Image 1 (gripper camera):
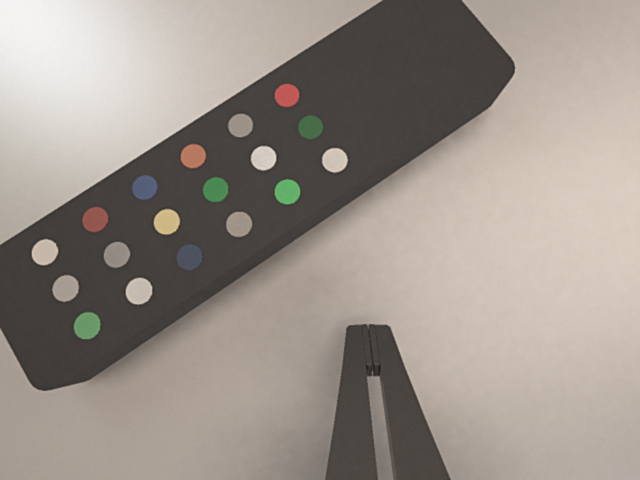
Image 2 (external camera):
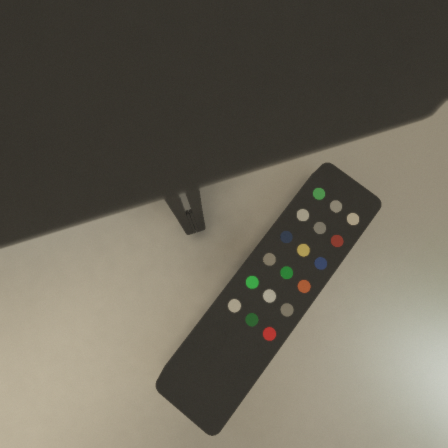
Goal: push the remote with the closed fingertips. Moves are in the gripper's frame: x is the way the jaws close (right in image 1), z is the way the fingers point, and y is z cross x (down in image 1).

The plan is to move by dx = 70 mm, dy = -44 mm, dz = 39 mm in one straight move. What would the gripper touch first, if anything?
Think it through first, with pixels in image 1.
Path of the gripper's tip: (367, 329) to (600, 120)
Height above the table: 12 mm to 12 mm
Nothing is in the way.
Answer: Nothing

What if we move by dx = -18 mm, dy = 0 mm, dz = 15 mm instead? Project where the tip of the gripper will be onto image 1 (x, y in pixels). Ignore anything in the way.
(303, 296)
